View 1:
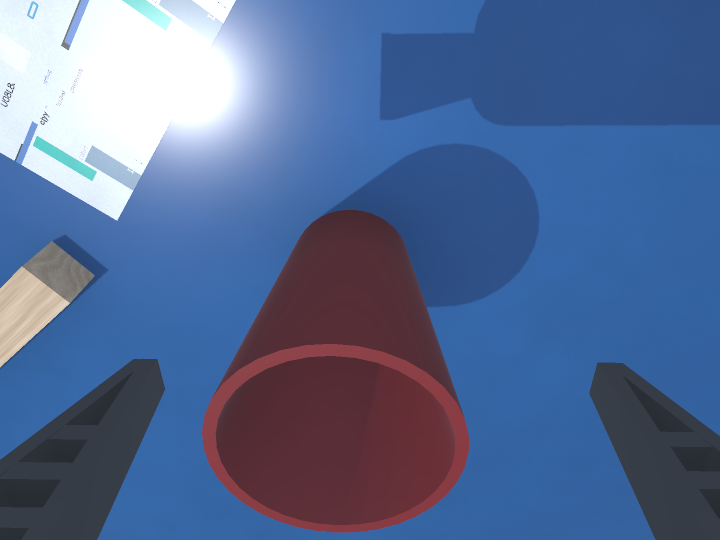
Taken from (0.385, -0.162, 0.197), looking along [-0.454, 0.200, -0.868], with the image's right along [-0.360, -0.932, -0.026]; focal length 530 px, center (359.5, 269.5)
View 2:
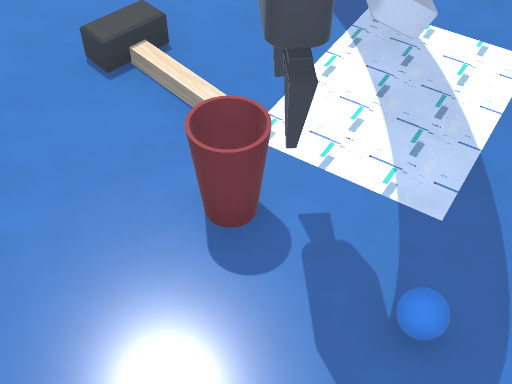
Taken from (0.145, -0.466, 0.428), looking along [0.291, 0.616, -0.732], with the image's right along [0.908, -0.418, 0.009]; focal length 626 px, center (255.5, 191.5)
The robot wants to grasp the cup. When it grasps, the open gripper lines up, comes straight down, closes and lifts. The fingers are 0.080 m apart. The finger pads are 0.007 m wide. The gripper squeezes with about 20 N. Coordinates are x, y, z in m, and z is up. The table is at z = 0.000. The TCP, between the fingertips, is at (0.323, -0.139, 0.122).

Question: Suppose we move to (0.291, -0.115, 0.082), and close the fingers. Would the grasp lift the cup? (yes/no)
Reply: yes

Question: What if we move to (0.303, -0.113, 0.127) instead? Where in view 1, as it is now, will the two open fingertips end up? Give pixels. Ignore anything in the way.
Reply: (98, 494) and (488, 500)

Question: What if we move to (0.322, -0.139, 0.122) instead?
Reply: (164, 382) and (595, 386)

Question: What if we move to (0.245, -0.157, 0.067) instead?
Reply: (387, 417) and (628, 420)
